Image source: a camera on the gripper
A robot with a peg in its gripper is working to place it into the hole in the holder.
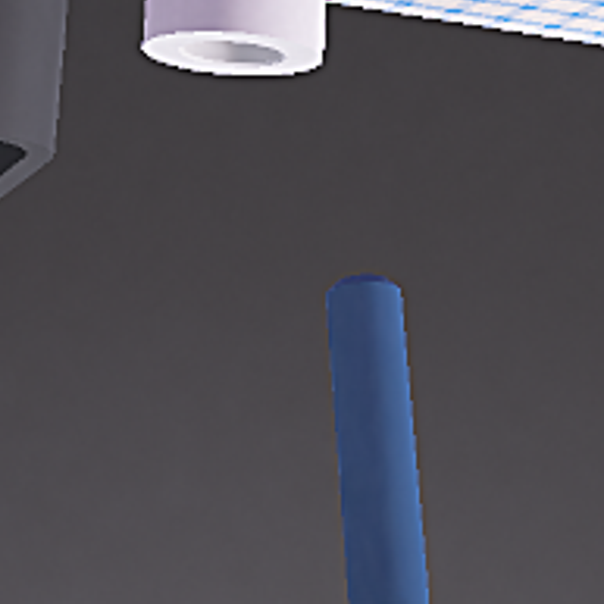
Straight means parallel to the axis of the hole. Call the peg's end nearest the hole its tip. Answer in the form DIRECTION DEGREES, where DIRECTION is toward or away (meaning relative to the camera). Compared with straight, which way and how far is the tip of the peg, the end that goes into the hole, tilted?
away 9
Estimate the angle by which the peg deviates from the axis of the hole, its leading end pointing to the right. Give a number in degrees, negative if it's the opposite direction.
-7
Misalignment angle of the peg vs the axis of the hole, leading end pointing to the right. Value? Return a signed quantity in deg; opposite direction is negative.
-7
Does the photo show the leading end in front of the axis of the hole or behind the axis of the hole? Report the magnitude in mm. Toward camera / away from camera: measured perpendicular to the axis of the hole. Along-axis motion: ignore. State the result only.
9 mm behind
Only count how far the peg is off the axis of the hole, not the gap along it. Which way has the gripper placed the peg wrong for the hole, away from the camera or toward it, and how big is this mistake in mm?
Away from the camera, 9 mm.
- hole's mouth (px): (232, 54)
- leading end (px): (362, 282)
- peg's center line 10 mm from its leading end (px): (377, 464)
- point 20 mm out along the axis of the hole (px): (208, 435)
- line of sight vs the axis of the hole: 77 degrees
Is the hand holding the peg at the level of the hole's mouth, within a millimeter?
no
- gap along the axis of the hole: 10 mm
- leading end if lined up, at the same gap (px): (220, 247)
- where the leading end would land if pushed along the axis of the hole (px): (370, 98)
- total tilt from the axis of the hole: 11 degrees
